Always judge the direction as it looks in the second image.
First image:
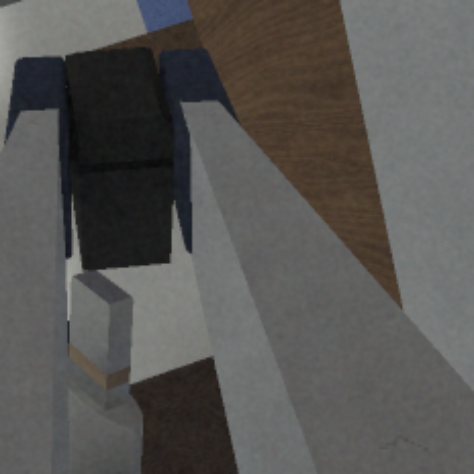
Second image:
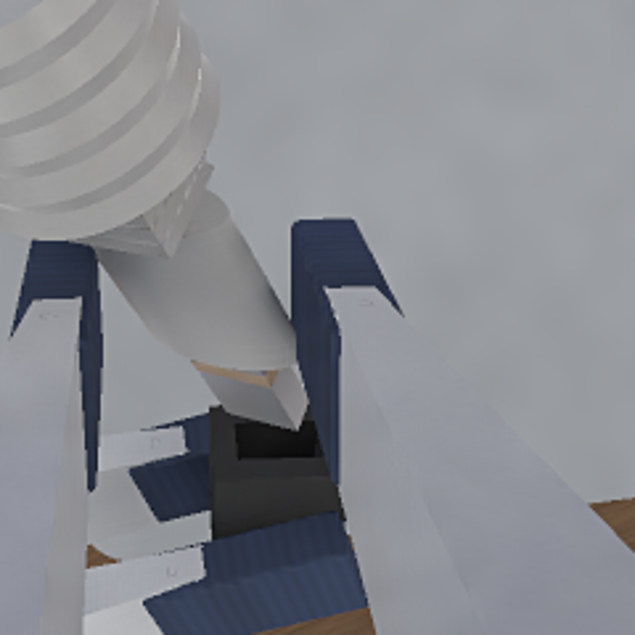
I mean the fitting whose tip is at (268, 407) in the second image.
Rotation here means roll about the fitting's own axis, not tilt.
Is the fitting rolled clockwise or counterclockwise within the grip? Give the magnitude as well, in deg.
Clockwise, 27.4°
